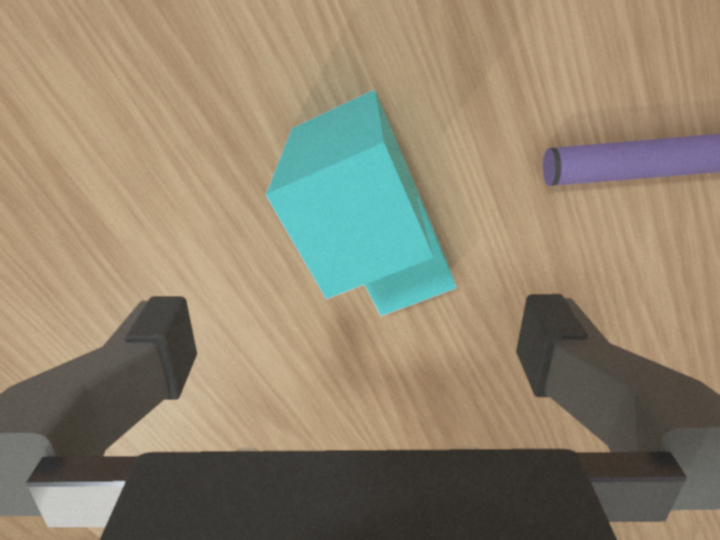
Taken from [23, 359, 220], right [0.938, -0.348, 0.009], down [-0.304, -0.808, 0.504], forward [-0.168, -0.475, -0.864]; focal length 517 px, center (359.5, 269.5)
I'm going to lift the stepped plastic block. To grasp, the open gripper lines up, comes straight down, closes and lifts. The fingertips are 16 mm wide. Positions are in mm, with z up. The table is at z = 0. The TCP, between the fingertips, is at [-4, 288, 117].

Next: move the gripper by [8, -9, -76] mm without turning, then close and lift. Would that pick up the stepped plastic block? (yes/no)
yes

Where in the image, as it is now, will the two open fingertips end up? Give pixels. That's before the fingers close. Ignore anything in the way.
[277, 219] and [489, 218]

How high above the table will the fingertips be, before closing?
41 mm
